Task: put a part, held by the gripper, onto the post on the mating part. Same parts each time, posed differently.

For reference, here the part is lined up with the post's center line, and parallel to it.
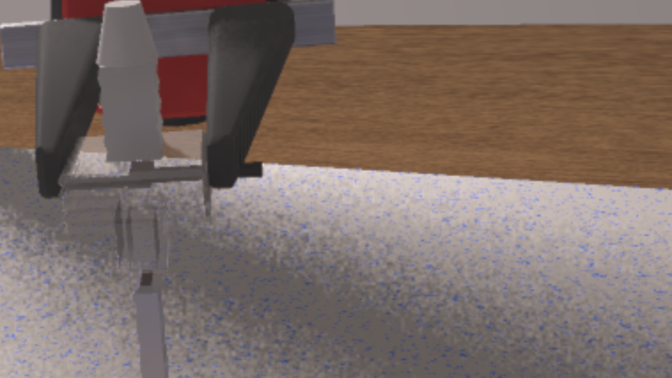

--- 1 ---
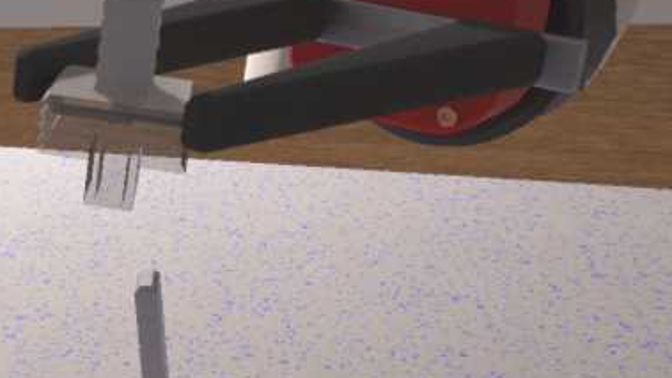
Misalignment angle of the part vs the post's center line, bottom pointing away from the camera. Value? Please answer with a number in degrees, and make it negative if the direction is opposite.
1

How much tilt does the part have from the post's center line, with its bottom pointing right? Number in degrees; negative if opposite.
-12

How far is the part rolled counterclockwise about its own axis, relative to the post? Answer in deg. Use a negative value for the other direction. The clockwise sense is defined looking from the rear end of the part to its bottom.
-1
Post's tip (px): [146, 277]

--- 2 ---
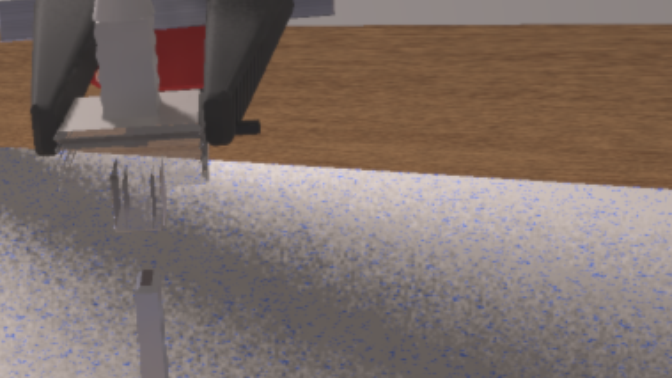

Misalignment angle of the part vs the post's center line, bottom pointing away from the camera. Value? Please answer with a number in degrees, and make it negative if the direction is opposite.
0

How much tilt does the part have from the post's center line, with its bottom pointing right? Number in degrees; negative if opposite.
0

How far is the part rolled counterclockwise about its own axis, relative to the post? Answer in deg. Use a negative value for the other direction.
0

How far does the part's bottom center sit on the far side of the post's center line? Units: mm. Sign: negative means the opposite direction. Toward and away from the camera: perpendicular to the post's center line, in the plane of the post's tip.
0.0
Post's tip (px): [146, 277]

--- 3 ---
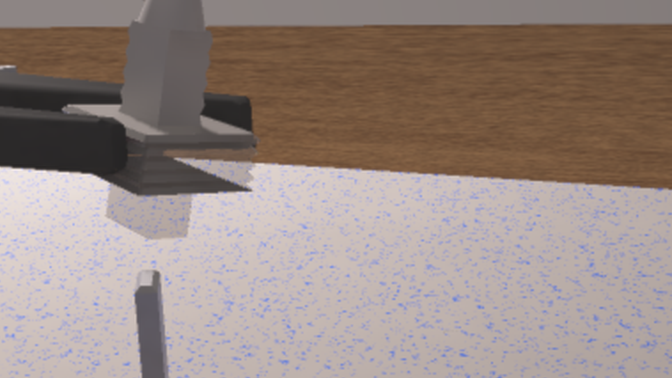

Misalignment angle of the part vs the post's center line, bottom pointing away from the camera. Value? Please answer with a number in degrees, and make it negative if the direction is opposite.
-4

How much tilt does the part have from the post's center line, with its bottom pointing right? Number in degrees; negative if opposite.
-12

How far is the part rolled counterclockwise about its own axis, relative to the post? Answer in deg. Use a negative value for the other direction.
39

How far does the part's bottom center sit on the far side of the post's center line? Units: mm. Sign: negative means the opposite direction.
2.1
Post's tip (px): [146, 277]

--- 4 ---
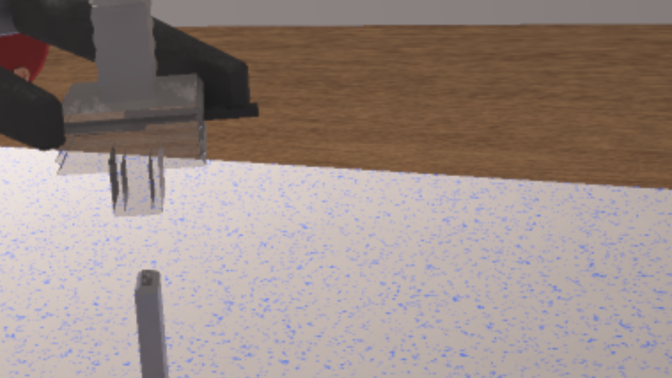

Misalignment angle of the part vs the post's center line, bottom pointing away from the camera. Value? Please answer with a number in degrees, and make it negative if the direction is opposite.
0

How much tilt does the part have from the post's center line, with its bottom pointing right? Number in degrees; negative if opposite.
0

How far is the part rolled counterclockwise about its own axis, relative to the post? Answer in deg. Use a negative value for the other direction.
0

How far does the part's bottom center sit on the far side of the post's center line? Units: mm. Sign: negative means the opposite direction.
0.0
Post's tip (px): [146, 277]

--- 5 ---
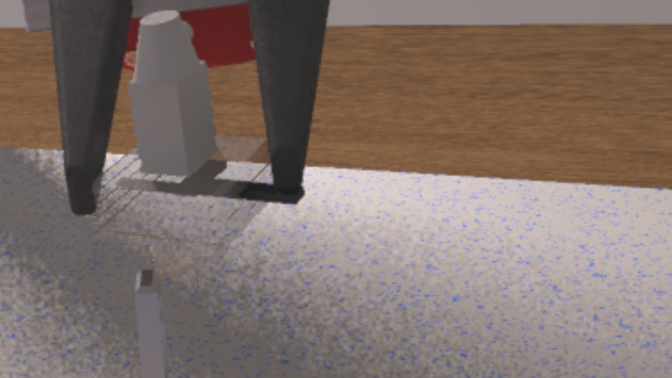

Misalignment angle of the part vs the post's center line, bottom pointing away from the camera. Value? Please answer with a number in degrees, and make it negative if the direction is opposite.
7

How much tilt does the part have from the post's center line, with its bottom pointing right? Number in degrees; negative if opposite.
3

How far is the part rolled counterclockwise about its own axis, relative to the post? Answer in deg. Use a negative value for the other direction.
-26

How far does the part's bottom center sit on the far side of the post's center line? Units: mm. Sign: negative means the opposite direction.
2.1
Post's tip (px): [146, 277]

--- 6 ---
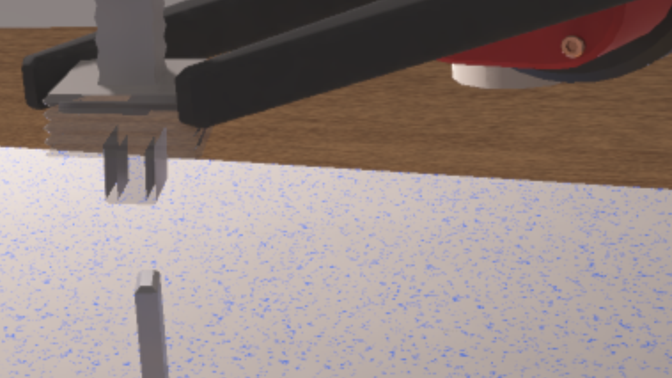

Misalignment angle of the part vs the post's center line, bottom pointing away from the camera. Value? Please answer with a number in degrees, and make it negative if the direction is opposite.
2

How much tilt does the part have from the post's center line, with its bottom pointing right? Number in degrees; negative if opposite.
-3

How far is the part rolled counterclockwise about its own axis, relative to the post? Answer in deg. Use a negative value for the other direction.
-6

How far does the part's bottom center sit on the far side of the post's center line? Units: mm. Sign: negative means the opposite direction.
-7.8
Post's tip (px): [146, 277]
